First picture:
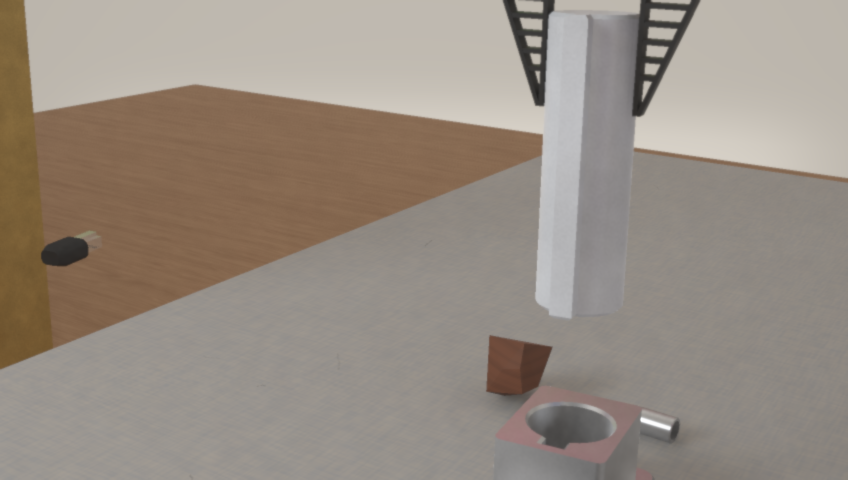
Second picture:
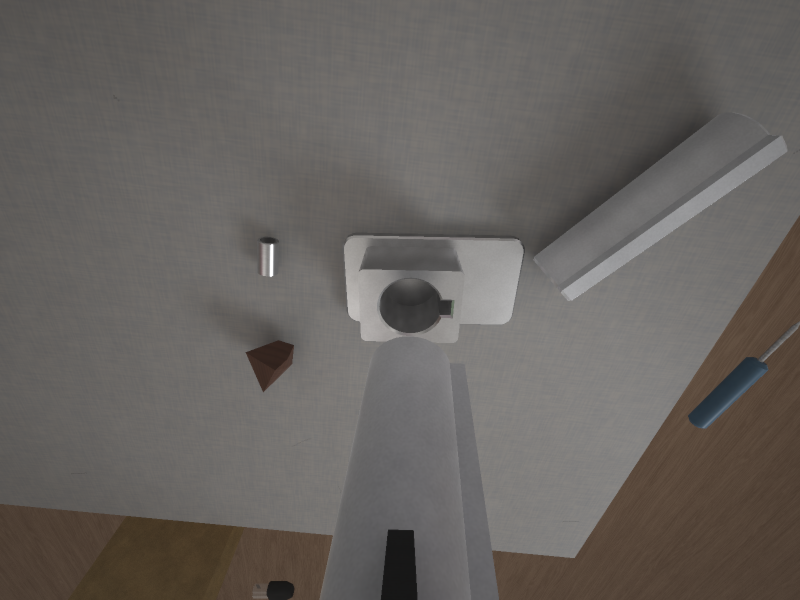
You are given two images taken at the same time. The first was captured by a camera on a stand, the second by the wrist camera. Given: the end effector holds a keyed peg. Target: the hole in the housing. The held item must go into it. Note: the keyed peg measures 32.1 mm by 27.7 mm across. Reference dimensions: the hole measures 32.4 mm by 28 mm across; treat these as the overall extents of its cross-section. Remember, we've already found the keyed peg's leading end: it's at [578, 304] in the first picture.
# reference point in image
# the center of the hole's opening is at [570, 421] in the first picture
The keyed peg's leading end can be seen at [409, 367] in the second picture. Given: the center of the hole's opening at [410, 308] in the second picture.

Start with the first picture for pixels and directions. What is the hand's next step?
Tilt the keyed peg's back end 2.5° toward the camera, pivoting on its tip. Then push it straight in.
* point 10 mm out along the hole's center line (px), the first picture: [572, 394]
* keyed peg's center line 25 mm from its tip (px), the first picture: [583, 228]
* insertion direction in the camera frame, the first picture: [-0.02, 0.95, 0.30]
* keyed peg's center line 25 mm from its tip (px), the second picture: [406, 424]
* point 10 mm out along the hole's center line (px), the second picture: [410, 319]
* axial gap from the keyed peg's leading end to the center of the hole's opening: 41 mm
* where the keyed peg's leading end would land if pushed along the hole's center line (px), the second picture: [410, 308]
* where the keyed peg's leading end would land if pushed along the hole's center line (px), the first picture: [570, 421]
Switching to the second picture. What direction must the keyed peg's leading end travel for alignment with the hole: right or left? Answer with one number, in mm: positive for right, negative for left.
0
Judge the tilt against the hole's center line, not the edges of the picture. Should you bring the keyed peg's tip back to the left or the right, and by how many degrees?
The left, 2.2°
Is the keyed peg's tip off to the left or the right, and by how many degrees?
The right, 2.2°
